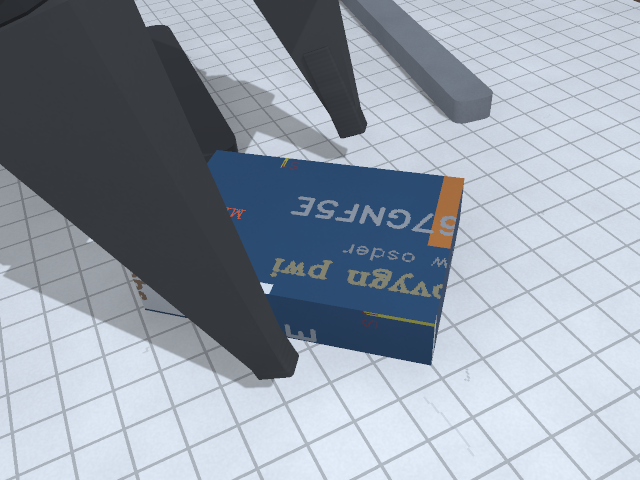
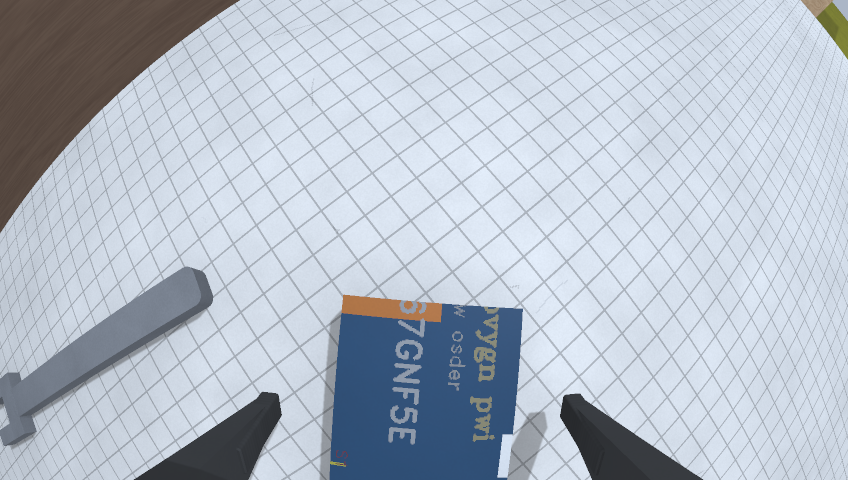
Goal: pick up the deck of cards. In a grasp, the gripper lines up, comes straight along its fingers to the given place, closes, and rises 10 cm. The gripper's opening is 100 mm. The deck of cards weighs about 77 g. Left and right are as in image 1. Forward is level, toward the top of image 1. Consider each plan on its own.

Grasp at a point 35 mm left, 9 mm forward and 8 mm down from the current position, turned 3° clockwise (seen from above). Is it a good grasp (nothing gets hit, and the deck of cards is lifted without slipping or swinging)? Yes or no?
Yes

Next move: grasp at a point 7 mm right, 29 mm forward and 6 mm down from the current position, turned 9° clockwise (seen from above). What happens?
A finger hits the deck of cards on the way in.

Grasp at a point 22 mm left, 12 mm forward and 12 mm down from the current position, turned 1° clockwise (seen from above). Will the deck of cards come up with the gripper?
Yes

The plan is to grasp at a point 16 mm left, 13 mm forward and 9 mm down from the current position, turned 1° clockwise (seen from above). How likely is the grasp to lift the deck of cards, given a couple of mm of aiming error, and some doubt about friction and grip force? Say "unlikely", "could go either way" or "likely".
likely

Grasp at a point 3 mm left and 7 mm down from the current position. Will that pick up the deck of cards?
Yes
